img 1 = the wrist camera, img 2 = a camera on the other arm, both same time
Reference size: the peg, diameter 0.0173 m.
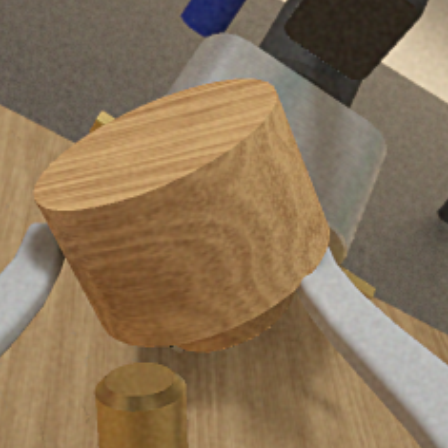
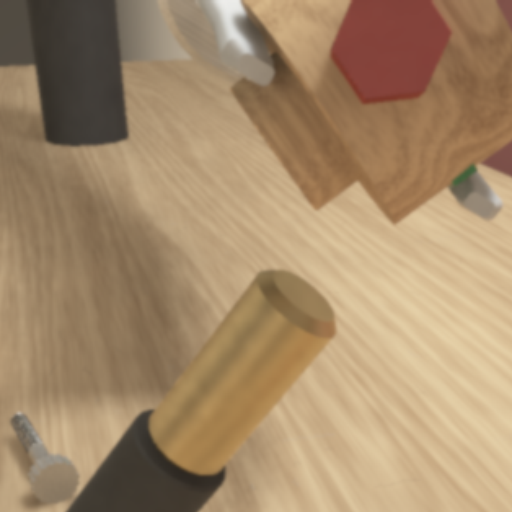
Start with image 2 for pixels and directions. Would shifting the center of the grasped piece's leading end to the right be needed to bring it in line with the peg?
Yes
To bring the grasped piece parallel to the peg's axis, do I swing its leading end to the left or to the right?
Right
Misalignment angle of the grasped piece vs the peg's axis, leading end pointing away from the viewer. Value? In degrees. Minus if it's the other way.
-14
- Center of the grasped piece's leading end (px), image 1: (231, 309)
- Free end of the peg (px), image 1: (139, 378)
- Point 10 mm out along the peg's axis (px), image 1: (137, 330)
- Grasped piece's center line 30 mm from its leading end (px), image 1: (164, 164)
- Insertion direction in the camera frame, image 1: [0.03, 0.95, 0.29]
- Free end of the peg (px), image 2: (304, 295)
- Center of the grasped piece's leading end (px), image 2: (273, 151)
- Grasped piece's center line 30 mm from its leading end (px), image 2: (429, 30)
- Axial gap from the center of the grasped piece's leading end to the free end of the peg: 16.4 mm
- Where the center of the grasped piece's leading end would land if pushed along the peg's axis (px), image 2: (218, 229)
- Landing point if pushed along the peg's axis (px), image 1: (233, 392)
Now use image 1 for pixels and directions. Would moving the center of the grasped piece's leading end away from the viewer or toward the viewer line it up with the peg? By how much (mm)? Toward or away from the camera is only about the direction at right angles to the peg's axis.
Away, 6.9 mm
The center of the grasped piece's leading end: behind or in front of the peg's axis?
In front
